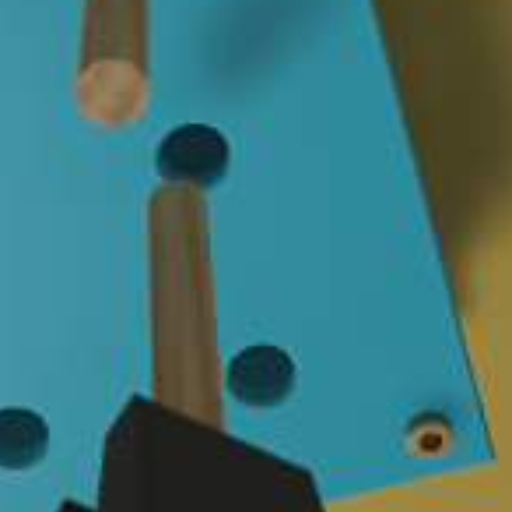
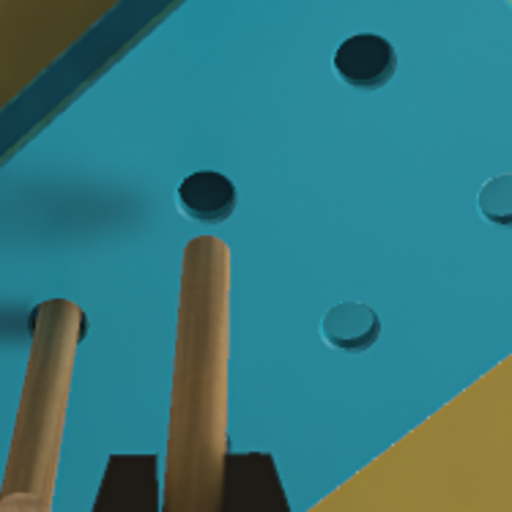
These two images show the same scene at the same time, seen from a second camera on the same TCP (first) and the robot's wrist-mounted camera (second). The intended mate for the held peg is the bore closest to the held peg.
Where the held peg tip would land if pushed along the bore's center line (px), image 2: (206, 212)
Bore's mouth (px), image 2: (205, 197)
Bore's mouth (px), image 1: (194, 157)
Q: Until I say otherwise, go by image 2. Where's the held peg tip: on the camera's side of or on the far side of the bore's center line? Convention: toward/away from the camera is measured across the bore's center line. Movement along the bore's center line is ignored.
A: Far side
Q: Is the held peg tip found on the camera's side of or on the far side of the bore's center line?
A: Far side
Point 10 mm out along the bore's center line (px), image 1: (198, 232)
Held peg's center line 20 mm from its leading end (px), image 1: (186, 384)
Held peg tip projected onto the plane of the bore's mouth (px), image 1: (175, 149)
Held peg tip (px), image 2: (206, 255)
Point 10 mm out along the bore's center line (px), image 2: (205, 253)
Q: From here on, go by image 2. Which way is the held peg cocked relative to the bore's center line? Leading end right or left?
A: Right
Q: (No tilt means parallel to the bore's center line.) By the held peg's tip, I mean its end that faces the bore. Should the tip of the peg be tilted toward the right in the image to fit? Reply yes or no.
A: no
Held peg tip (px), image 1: (176, 205)
